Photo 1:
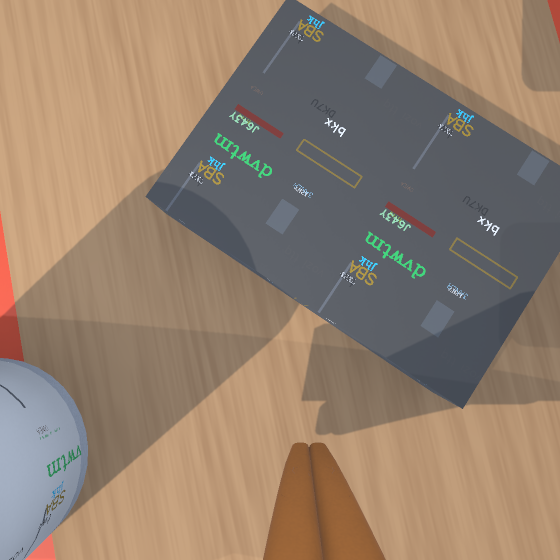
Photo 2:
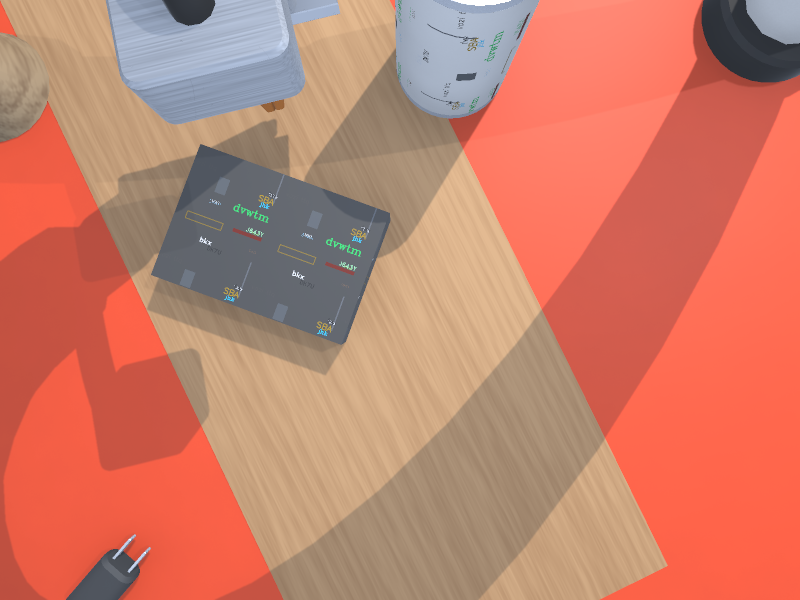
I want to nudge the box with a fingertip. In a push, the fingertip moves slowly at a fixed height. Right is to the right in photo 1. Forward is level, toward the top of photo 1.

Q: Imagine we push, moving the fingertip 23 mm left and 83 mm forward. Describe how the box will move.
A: It slides, and turns clockwise by about 15° (seen from above).
